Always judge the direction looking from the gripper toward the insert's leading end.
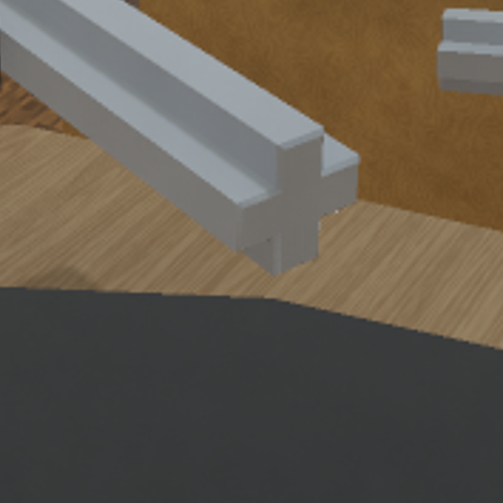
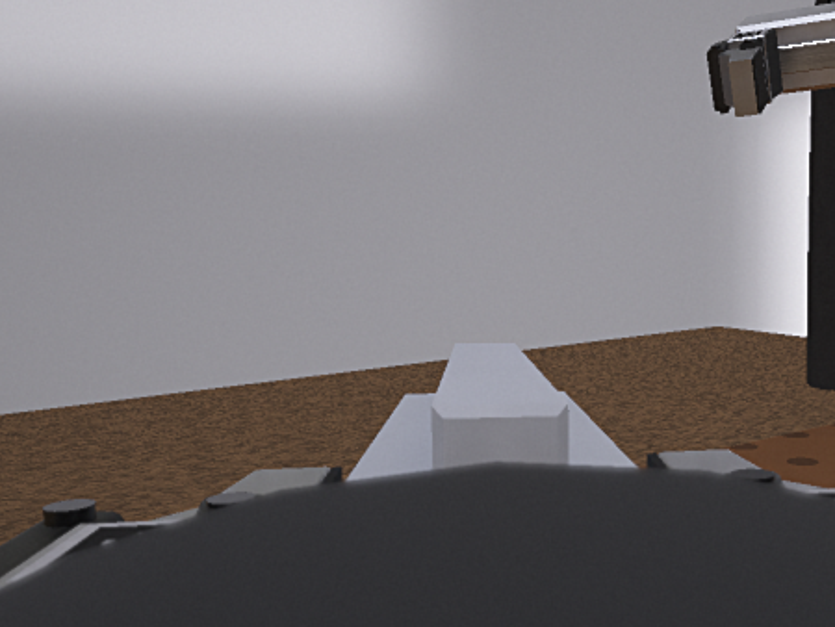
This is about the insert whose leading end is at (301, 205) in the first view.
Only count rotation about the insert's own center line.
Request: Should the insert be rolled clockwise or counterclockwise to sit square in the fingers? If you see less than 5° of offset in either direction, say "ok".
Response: ok
